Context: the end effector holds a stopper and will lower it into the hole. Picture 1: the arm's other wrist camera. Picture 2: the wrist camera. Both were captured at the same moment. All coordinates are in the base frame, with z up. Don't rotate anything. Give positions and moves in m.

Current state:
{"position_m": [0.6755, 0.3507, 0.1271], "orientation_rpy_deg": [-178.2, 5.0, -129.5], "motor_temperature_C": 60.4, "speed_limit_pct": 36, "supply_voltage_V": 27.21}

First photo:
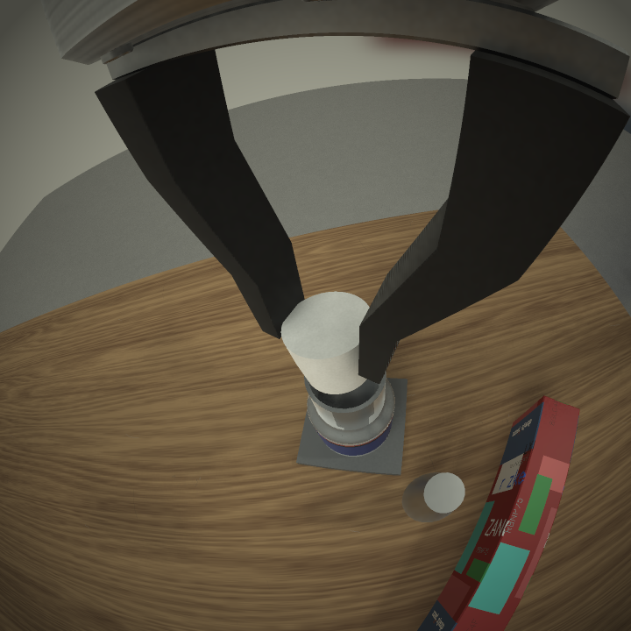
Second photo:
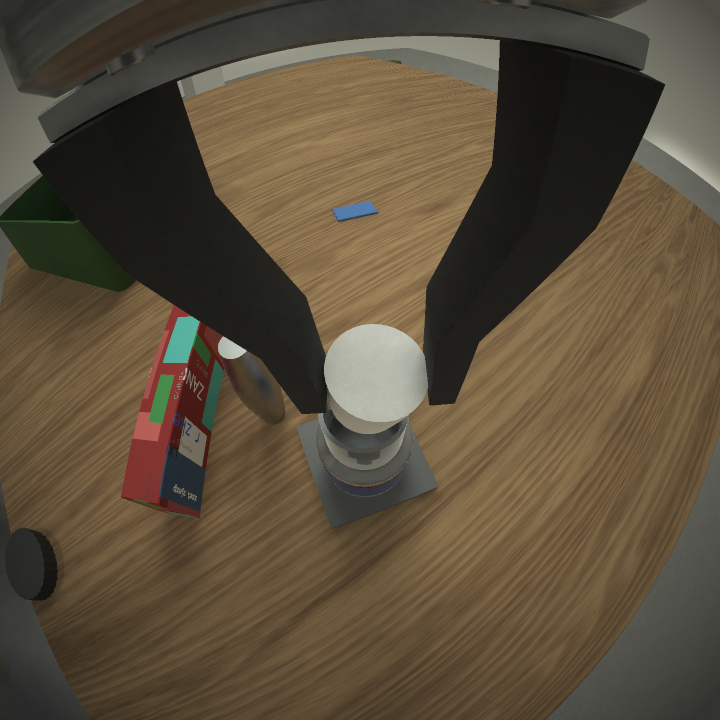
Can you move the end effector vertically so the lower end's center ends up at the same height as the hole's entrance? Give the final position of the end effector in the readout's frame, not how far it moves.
[0.6755, 0.3507, 0.1193]
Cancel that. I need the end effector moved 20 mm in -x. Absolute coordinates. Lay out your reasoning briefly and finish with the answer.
Now at [0.6755, 0.3507, 0.1271]
Move by [-0.0200, 0.0000, 0.0000]
x: 0.6755 - 0.0200 = 0.6555
y: 0.3507 + 0.0000 = 0.3507
z: 0.1271 + 0.0000 = 0.1271
So: [0.6555, 0.3507, 0.1271]
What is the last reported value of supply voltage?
27.21 V
